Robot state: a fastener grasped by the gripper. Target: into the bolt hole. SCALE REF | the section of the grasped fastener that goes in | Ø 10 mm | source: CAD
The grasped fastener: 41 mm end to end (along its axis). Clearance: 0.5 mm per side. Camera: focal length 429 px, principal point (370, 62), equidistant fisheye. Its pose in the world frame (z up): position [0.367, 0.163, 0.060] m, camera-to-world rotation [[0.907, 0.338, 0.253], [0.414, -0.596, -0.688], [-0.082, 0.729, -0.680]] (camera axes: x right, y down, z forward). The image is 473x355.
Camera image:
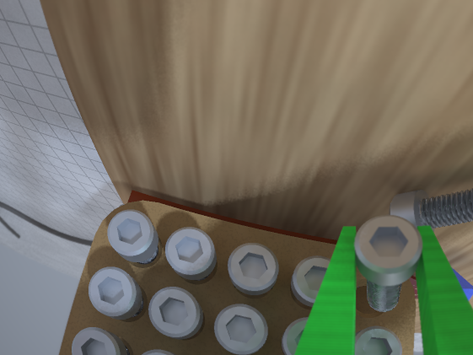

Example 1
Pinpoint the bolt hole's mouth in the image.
(368, 298)

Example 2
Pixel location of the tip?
(382, 297)

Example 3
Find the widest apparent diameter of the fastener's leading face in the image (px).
31

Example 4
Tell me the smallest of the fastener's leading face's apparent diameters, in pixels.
28

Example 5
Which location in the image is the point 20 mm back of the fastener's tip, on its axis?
(385, 274)

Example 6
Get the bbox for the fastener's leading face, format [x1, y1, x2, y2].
[367, 283, 398, 311]

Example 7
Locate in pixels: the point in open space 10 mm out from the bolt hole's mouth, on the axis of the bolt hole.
(376, 293)

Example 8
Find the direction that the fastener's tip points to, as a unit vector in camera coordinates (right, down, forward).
[-0.01, 0.77, 0.64]

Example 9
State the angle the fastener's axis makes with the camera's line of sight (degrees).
18.8

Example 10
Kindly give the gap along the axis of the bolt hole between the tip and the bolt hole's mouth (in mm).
19

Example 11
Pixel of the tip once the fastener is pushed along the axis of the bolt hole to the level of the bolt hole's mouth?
(368, 306)

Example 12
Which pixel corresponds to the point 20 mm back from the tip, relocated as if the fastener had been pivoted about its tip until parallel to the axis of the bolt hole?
(403, 284)

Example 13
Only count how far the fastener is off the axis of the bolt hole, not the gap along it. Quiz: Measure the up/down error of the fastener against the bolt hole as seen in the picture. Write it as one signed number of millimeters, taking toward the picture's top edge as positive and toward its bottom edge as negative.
-3 mm

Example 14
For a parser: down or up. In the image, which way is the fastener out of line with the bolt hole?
down

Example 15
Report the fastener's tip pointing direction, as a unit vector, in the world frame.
[0.41, -0.90, 0.12]

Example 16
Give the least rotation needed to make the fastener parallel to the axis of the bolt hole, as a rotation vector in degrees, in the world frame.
[7, 1, -14]

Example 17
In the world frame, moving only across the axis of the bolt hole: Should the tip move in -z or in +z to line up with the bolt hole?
-z

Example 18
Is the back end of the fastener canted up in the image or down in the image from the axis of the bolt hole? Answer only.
Up

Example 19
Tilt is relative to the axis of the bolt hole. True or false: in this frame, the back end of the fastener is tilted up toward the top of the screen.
True

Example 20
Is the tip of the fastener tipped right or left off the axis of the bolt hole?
Right

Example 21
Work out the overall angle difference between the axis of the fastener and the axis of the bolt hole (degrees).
15.7
